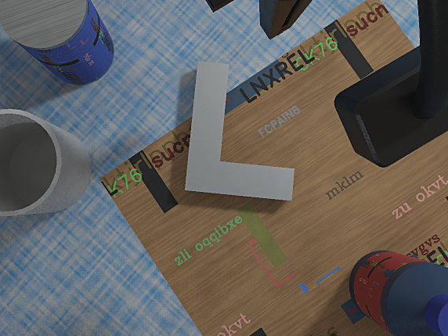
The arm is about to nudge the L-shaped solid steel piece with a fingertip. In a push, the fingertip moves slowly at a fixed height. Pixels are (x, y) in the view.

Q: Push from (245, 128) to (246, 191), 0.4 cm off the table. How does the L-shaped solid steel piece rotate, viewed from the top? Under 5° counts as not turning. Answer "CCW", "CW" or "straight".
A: CW
